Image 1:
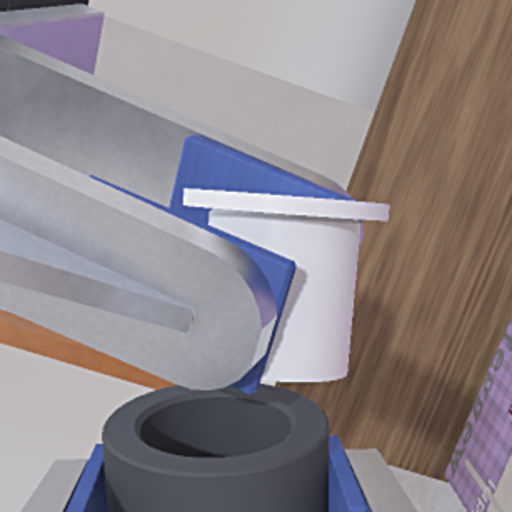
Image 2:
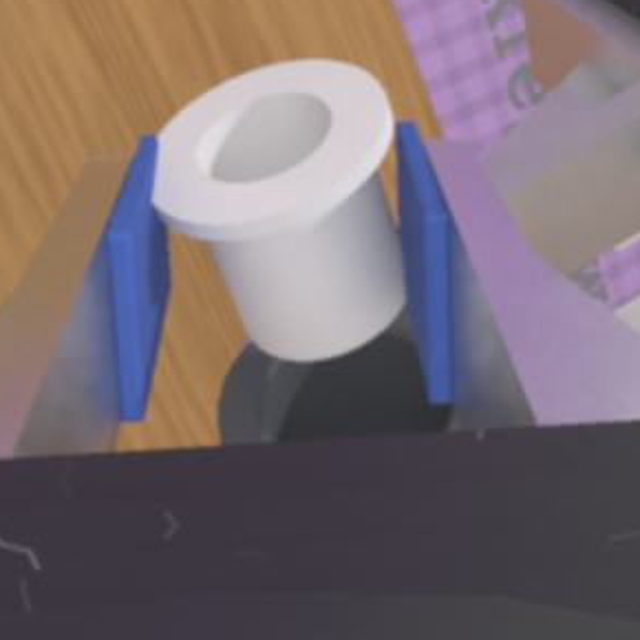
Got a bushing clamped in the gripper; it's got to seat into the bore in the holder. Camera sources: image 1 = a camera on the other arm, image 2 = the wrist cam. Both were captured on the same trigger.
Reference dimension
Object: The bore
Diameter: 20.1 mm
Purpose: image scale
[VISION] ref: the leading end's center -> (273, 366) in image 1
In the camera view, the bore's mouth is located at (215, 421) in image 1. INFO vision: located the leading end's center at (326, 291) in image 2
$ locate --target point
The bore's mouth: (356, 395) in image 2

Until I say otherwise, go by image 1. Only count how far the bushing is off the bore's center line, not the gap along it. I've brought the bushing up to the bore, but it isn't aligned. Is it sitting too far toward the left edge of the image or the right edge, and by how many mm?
The right edge, 7.6 mm
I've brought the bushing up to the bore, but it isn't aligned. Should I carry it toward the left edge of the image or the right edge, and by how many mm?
The left edge, 7.6 mm
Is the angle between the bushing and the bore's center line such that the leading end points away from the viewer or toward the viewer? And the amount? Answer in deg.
10 degrees toward
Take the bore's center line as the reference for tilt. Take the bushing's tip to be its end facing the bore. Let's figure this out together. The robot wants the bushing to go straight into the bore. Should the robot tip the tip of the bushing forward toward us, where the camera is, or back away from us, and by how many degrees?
Back away from us, 10 degrees.
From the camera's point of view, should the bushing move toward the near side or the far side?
Toward the far side.
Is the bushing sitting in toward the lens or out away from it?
in
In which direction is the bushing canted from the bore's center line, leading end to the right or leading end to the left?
left
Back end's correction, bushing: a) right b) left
b
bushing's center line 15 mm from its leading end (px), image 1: (282, 250)
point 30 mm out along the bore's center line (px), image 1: (207, 196)
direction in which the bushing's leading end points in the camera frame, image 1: [-0.08, 0.99, 0.13]
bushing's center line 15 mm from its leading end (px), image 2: (284, 186)
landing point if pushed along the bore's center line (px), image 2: (332, 345)
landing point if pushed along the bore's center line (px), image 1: (273, 423)
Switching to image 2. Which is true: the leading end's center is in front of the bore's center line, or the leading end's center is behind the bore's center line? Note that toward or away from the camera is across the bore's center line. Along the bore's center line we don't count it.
behind
